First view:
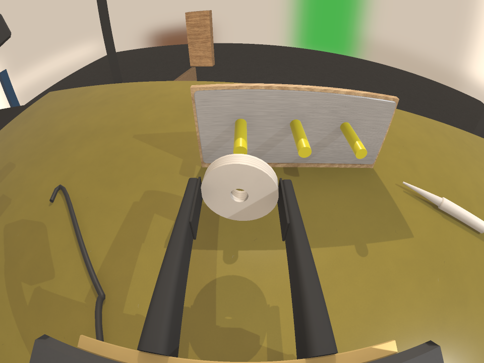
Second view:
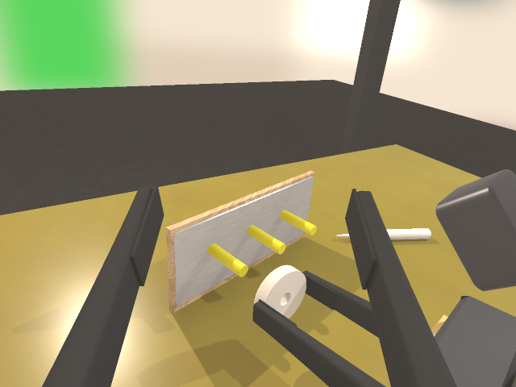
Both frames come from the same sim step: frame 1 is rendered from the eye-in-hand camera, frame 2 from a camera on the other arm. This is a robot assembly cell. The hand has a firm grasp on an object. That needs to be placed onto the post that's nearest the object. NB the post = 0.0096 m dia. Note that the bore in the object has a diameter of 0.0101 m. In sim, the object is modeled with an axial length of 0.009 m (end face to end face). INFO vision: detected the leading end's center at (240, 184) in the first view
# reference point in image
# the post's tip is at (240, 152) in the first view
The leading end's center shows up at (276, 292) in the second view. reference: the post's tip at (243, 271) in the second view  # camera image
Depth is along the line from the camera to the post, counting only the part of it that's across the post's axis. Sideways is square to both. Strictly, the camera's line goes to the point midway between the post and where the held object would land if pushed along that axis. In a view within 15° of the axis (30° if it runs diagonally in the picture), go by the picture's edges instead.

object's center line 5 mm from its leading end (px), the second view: (281, 295)
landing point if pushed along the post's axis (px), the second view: (244, 269)
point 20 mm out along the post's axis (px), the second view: (262, 285)
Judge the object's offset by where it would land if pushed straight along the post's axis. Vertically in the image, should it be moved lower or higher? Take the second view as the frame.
Lower
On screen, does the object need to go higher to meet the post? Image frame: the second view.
No
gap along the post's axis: 32.7 mm
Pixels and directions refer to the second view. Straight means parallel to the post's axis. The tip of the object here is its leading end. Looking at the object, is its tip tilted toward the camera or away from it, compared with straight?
away
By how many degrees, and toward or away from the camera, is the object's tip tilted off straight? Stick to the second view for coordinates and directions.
6 degrees, away from the camera.
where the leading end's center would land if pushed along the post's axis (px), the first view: (241, 150)
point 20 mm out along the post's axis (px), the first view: (239, 171)
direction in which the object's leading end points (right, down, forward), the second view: [-0.65, -0.33, 0.68]
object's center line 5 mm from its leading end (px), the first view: (239, 190)
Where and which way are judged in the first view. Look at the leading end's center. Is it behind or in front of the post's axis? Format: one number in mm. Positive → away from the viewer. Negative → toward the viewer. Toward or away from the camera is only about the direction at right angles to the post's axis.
-1.7
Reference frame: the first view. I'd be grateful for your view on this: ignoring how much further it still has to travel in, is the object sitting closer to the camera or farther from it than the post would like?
closer
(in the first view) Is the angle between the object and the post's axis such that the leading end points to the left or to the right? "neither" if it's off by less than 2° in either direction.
right
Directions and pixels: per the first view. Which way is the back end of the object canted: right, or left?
It's canted left.
